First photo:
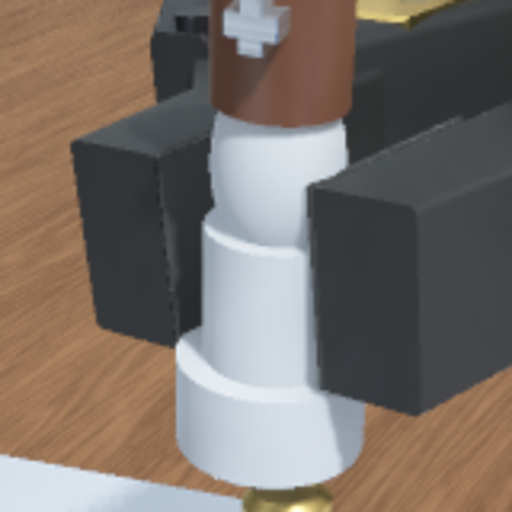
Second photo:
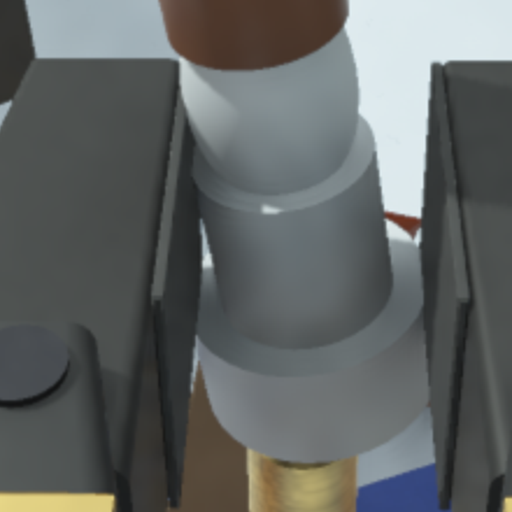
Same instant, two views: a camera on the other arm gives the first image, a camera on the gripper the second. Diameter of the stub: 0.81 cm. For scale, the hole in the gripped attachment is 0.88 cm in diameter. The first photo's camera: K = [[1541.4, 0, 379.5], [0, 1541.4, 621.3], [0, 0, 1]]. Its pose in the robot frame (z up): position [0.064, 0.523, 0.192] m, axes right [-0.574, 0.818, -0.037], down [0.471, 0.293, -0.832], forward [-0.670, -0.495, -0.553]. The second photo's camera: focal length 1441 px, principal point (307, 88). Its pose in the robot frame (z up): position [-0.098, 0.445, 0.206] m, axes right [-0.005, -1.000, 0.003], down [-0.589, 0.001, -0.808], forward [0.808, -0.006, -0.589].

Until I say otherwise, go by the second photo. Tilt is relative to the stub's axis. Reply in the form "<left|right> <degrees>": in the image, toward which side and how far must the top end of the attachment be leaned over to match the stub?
right 8

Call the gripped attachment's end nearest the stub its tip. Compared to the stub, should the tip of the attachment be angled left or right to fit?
Left.

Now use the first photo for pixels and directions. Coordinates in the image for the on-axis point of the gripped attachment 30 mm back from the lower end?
(280, 100)

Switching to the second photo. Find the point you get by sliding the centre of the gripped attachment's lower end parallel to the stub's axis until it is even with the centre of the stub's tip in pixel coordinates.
(322, 414)

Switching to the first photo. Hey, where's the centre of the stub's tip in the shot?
(285, 487)

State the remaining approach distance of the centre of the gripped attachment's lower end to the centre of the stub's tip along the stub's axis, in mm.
4.3 mm

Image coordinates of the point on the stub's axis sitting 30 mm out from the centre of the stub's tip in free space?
(258, 148)

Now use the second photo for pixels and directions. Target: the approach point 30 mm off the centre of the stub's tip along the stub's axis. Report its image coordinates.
(303, 75)

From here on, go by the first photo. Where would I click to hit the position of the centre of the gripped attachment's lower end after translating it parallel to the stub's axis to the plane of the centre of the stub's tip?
(273, 483)

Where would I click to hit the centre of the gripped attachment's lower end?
(270, 439)

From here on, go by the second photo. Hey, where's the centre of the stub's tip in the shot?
(303, 414)

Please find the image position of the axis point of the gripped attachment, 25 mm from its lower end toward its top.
(270, 86)

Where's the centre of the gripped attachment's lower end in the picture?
(322, 373)
